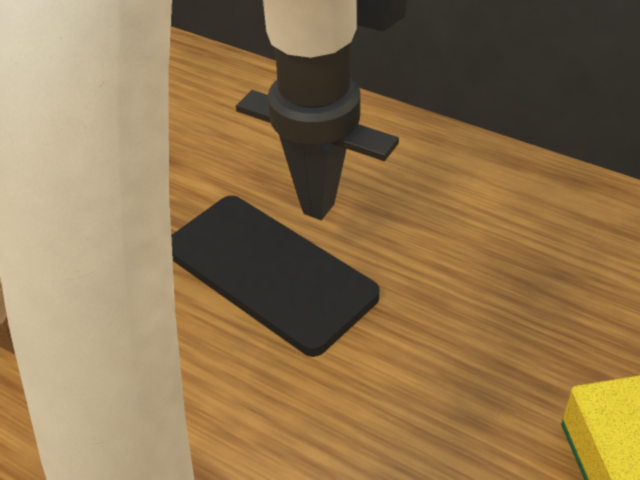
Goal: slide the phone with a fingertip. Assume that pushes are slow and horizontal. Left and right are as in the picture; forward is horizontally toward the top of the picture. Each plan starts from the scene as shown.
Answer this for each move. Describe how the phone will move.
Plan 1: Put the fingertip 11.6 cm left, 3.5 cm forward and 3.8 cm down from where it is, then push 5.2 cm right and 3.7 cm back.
It slides along with almost no turn.
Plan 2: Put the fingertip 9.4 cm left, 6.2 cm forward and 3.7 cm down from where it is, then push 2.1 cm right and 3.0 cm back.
It slides along with almost no turn.
